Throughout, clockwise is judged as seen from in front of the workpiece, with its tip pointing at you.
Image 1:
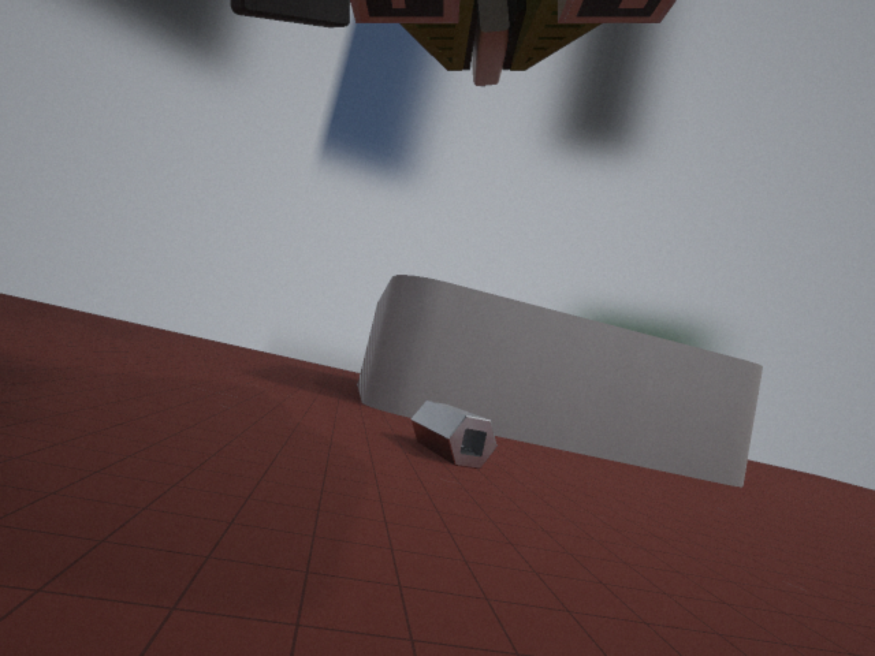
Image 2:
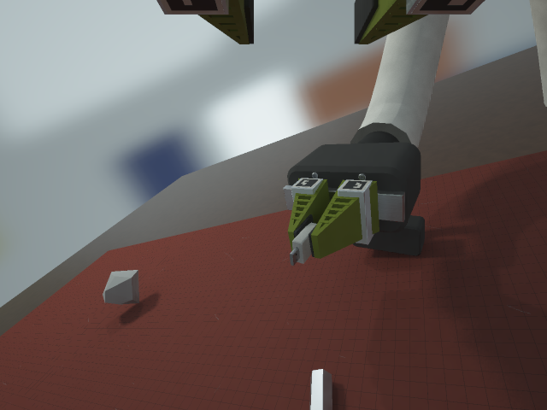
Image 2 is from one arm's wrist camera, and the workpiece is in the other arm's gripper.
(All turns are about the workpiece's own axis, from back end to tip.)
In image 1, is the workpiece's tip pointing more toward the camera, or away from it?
Away

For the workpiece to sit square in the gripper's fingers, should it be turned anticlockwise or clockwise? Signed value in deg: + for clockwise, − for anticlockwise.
-5
